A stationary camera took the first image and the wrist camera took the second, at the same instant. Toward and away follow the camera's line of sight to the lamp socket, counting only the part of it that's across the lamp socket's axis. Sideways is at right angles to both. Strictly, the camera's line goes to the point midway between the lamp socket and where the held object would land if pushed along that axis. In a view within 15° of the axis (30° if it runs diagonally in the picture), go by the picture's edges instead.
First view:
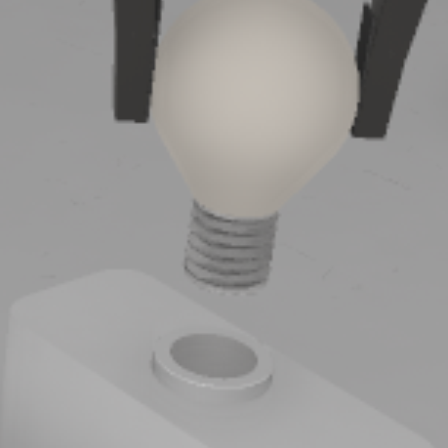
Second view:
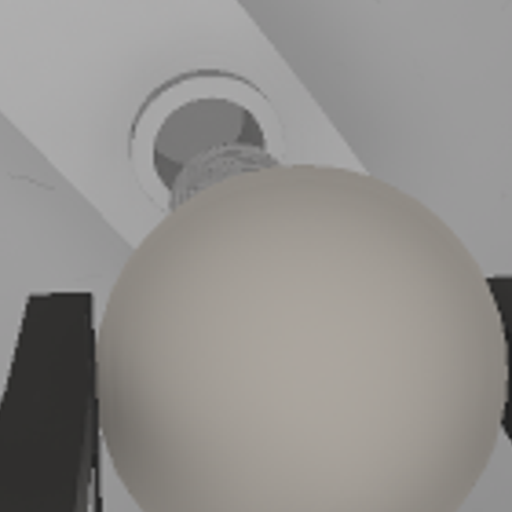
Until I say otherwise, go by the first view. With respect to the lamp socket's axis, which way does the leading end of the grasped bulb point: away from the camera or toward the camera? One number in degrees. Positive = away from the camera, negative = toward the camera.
0
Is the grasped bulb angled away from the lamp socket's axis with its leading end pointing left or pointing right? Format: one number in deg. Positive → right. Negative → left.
0
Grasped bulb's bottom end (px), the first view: [225, 275]
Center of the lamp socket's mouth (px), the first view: [213, 355]
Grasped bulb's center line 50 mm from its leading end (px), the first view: [248, 121]
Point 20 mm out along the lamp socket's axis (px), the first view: [222, 297]
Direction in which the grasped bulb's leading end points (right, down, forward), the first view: [-0.07, 0.89, 0.45]
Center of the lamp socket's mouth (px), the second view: [209, 152]
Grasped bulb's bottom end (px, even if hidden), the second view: [230, 200]
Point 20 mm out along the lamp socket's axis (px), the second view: [224, 186]
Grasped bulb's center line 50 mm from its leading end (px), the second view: [285, 335]
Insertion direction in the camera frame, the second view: [0.01, -0.51, 0.86]
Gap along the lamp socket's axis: 2.74 cm
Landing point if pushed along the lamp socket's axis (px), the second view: [209, 152]
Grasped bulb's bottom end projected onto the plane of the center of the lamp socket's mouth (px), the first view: [213, 355]
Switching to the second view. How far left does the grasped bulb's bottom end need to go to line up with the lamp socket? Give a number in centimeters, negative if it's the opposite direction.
-0.01
